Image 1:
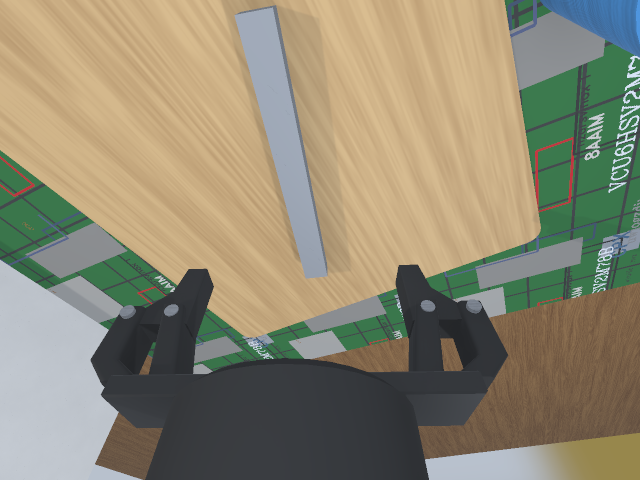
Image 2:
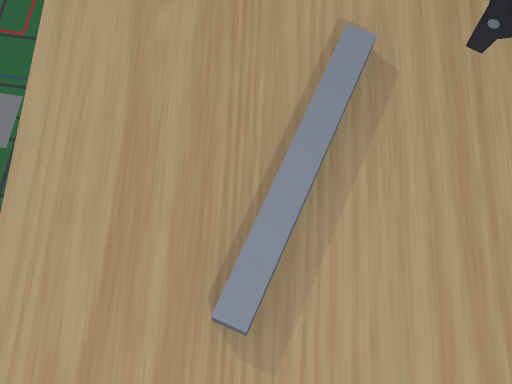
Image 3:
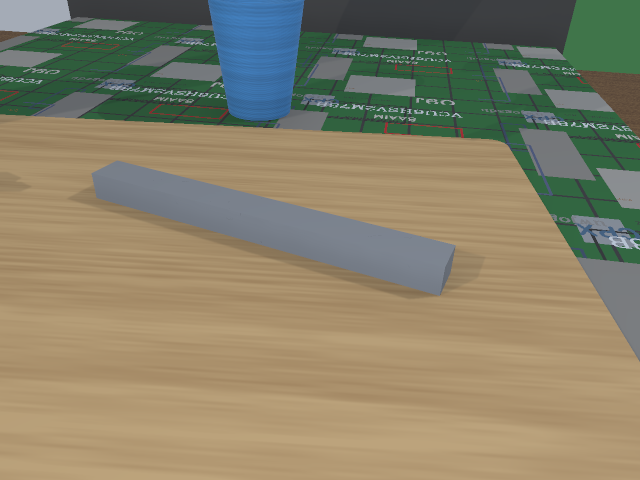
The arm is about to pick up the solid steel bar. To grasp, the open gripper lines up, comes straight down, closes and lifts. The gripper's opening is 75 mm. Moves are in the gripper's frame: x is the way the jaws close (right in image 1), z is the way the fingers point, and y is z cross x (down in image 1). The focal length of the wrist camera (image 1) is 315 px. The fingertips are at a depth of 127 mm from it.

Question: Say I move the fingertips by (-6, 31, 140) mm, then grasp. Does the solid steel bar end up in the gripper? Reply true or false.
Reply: true

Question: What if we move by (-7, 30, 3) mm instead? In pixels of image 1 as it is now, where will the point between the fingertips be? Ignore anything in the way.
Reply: (293, 314)

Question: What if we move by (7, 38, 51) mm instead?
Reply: (322, 258)

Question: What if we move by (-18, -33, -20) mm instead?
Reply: (229, 251)
